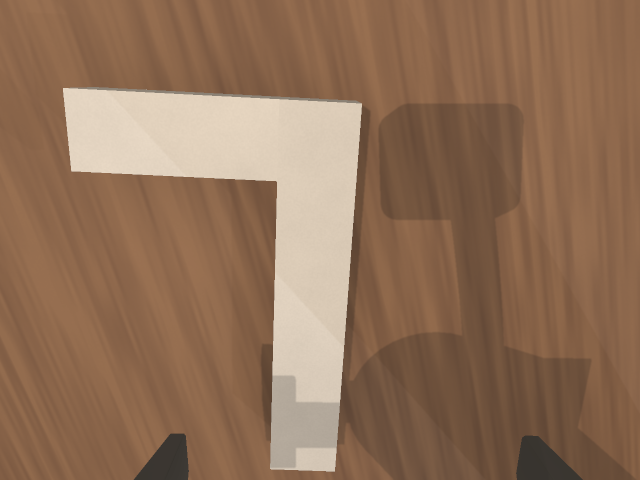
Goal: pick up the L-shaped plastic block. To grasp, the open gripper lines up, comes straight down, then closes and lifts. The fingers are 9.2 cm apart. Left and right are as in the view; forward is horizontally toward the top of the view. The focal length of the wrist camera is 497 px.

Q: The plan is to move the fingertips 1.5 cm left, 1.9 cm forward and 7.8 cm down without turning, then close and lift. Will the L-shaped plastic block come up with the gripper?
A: Yes.
